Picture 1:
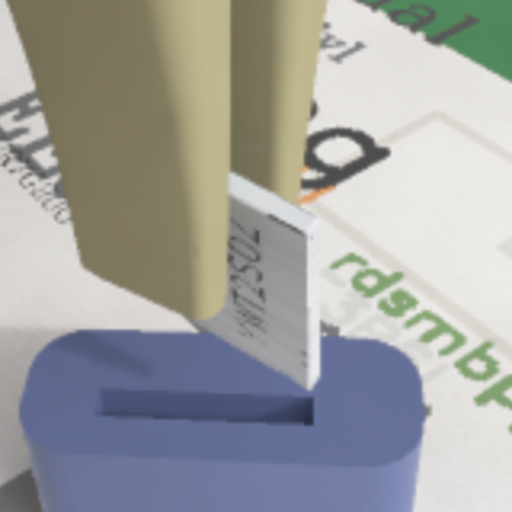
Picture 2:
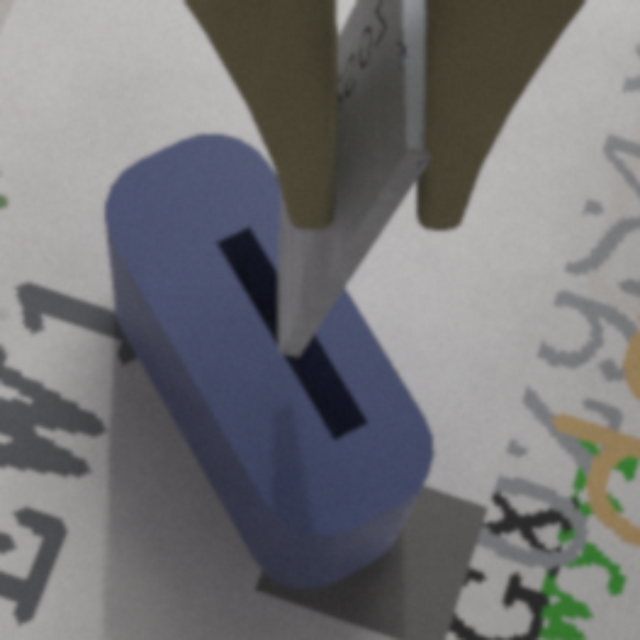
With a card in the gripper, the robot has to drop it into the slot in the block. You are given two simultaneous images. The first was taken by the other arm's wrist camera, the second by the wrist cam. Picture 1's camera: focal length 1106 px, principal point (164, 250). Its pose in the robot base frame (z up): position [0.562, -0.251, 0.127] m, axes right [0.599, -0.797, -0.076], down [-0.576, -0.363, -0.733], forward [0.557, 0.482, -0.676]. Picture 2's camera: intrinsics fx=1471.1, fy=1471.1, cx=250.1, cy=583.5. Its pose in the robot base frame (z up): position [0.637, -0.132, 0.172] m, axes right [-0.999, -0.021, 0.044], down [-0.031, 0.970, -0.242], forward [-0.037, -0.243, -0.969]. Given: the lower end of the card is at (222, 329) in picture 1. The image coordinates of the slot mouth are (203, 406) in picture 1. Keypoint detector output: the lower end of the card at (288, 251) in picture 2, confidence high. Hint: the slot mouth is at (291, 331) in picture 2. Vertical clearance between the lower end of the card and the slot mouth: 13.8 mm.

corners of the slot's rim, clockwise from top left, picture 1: (99, 388), (314, 396), (313, 425), (93, 415)
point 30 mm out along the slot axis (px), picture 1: (188, 218)
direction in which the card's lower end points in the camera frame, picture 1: [0.12, 0.51, 0.85]
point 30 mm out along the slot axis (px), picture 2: (315, 193)
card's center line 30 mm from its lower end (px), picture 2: (406, 47)
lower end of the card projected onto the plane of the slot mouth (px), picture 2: (279, 309)
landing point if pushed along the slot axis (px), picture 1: (227, 408)
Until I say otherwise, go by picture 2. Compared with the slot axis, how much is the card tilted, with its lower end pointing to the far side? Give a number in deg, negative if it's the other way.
-10
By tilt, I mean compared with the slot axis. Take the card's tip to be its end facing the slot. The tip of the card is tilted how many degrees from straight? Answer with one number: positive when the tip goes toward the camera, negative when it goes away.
+10°
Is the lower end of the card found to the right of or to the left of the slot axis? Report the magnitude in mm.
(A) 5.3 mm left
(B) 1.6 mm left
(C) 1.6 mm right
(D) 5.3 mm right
B
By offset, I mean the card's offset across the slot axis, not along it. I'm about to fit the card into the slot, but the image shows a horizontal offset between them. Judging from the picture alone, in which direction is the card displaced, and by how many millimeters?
Left, 1.6 mm.
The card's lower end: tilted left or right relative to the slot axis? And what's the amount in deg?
left, 14°
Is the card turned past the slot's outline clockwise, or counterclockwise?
clockwise
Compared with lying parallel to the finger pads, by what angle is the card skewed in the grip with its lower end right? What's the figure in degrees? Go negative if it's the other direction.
-21
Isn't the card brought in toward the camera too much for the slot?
No
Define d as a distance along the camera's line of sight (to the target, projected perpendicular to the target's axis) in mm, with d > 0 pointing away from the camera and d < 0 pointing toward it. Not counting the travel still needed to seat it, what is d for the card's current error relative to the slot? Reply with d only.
2.3
